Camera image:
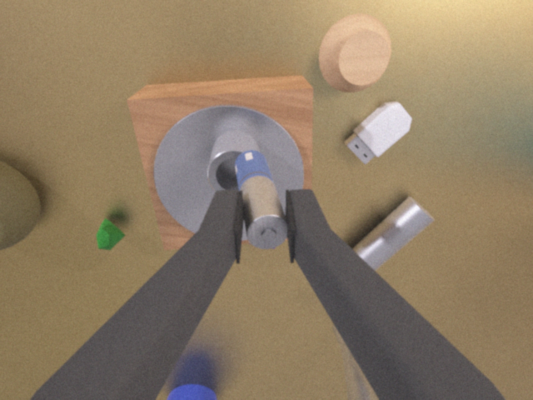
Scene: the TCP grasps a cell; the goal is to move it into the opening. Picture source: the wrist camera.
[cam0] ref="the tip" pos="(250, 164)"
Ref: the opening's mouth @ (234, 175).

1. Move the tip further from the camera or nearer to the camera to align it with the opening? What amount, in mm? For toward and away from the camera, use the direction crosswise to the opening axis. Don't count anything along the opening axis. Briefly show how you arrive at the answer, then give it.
Tip at (250, 164), opening at (234, 175)
Gap along the axis ≈ 1.9 mm
Pushed straight in, it lands at (250, 162)
Its miss has a component of 13.3 px nearer to the camera
Scale that way ≈ 2.01 px/mm
Offset = 13.3 / 2.01 = 6.6 mm
Answer: Further, 6.6 mm

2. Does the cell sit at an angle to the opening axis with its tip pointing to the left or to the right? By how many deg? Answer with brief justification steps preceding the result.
Tip at (250, 164)
50 mm back along its center line: (268, 233)
If it were straight, that would be at (252, 225)
The difference has a component of 15.9 px to the right
At about 3.07 px/mm, that's 15.9 / 3.07 = 5.2 mm
Its tail end leans asin(5.2 / 50) = 6° that way, so its tip points to the left
Answer: Left, 6°

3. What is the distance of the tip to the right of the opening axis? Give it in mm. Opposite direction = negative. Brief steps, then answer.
Tip at (250, 164), opening at (234, 175)
Gap along the axis ≈ 1.9 mm
Pushed straight in, it lands at (250, 162)
Its miss has a component of 16.1 px to the right
Scale that way ≈ 2.19 px/mm
Offset = 16.1 / 2.19 = 7.4 mm
Answer: 7.4
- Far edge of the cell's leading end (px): (250, 178)
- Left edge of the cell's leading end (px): (234, 164)
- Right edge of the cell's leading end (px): (266, 164)
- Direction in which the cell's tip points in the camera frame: [-0.16, -0.54, 0.83]
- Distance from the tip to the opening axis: 9.9 mm
